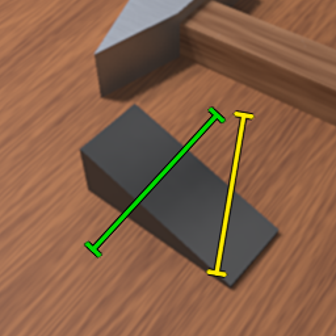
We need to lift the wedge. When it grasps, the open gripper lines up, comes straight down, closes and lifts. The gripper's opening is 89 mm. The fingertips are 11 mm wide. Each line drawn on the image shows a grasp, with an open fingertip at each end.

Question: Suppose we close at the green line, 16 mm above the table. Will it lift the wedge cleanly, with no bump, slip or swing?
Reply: Yes
